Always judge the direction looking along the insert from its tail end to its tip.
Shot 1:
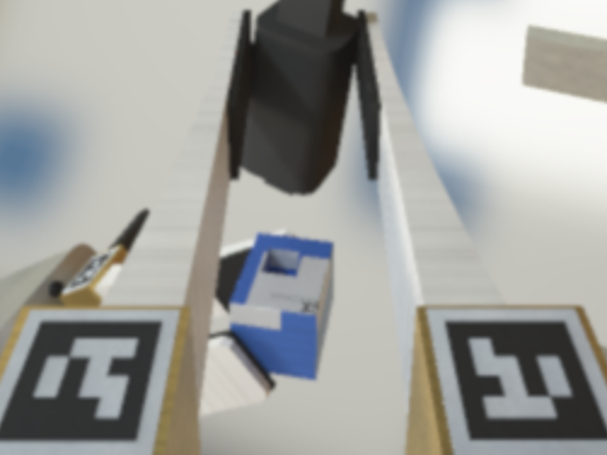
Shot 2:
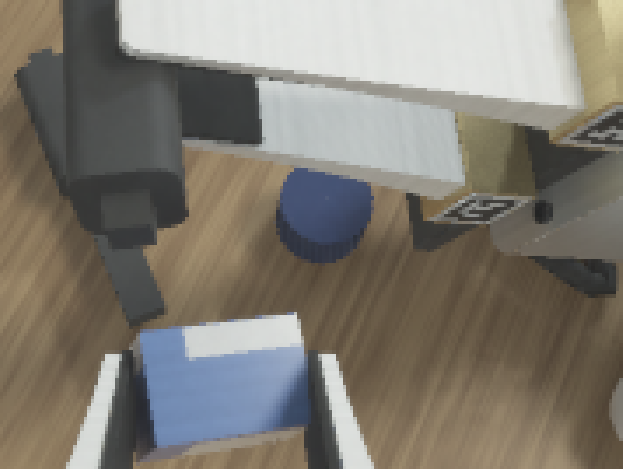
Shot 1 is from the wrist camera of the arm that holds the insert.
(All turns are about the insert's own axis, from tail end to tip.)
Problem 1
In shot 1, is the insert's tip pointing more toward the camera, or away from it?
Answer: away

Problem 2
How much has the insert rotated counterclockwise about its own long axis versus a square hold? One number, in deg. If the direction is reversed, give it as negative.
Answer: -27
